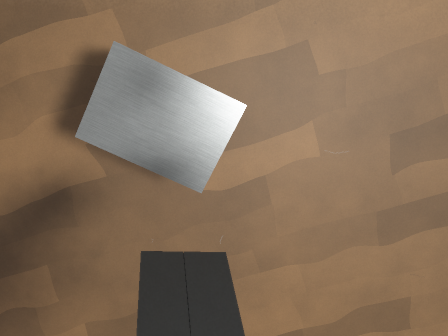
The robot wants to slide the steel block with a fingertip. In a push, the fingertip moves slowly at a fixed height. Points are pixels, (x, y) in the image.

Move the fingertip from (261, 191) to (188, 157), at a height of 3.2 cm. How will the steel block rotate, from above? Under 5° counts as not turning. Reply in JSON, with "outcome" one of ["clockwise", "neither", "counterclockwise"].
{"outcome": "clockwise"}

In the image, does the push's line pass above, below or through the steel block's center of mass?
Below it

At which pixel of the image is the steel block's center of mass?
(159, 117)
